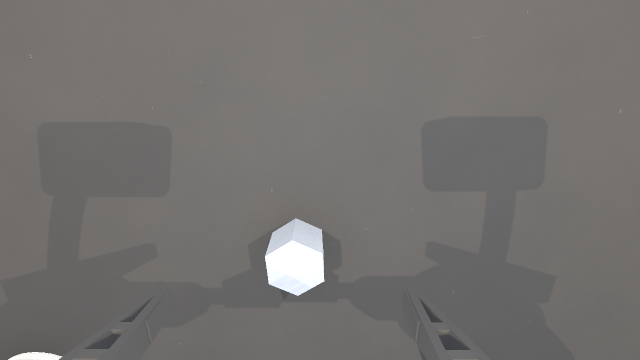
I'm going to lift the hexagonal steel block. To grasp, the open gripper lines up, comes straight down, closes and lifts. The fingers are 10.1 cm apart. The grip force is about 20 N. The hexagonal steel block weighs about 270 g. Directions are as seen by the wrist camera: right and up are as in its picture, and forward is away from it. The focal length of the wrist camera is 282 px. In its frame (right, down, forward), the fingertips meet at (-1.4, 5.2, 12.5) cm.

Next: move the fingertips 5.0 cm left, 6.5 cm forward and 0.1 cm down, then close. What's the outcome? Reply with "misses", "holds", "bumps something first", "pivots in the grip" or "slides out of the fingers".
bumps something first

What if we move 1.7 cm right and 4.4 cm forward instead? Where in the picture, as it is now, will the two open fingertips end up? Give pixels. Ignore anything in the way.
(240, 266) and (408, 266)

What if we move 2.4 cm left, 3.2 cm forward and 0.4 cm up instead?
(160, 266) and (342, 266)

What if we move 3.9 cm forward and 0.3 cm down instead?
(208, 274) and (382, 274)

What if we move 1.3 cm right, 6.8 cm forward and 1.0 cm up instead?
(244, 241) and (392, 241)
